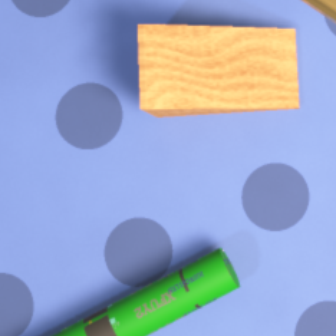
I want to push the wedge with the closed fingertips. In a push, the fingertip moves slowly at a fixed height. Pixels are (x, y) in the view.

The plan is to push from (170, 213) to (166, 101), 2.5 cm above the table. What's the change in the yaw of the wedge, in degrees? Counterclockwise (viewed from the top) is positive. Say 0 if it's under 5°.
-18
